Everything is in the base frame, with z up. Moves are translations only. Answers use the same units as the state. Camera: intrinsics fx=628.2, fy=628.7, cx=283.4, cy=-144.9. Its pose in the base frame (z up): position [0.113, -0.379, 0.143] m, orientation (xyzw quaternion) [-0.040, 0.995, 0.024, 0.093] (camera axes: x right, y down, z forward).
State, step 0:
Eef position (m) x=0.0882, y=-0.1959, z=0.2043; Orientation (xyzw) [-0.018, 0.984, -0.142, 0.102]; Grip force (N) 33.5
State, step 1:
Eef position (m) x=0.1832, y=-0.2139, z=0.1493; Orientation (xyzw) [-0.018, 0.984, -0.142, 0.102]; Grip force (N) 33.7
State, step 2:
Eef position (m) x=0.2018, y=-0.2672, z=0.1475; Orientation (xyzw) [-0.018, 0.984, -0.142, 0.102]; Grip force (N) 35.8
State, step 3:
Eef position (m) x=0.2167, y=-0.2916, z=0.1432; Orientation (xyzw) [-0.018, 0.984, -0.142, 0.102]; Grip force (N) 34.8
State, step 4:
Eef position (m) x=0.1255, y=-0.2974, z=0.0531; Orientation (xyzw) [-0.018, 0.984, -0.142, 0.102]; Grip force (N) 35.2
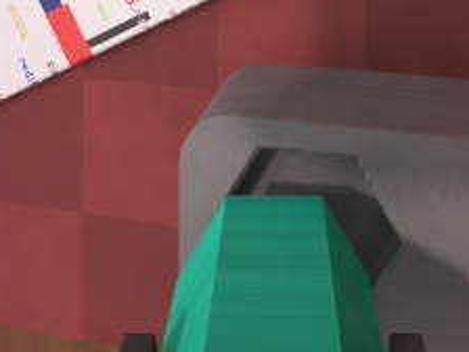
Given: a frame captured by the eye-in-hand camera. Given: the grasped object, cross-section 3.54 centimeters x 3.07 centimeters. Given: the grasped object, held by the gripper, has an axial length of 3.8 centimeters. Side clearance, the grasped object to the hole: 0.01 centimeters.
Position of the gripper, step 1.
x=0.1832, y=-0.2139, z=0.1493
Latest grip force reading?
35.2 N
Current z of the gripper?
0.0531
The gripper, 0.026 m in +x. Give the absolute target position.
x=0.1515, y=-0.2974, z=0.0531
